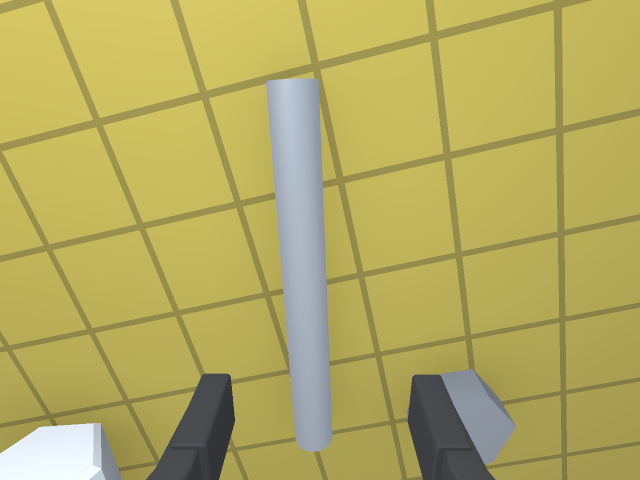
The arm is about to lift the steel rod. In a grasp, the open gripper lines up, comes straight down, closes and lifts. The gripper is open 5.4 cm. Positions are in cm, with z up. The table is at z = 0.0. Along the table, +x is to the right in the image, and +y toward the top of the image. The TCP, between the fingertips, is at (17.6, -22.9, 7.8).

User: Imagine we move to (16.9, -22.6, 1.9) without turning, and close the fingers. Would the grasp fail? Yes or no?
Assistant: Yes
